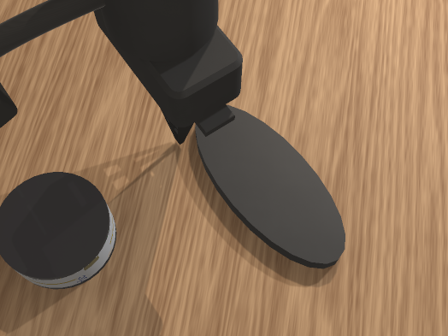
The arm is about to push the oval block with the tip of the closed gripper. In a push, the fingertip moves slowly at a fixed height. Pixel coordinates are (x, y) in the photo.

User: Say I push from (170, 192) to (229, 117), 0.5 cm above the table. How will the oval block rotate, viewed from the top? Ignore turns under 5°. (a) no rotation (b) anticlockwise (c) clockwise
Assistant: c

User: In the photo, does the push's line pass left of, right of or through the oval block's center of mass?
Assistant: Left of it

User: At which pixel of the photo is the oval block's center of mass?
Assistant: (266, 182)

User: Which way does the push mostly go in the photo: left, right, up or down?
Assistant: up
